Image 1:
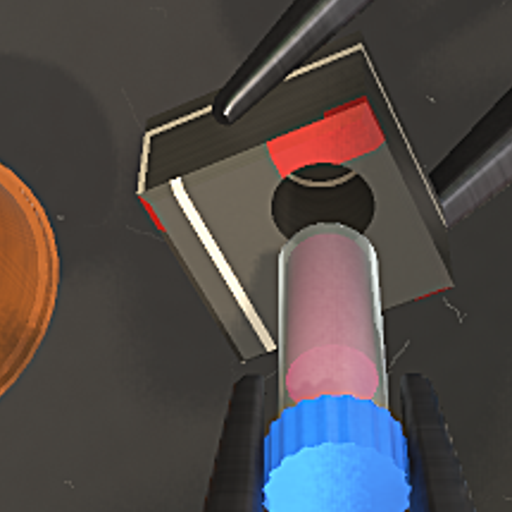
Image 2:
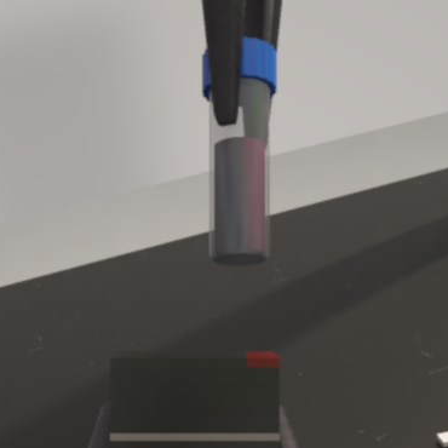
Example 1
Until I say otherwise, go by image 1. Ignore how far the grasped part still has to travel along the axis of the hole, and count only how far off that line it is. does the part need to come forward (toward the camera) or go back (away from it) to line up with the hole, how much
back, 4.7 mm
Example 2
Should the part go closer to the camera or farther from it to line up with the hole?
Farther
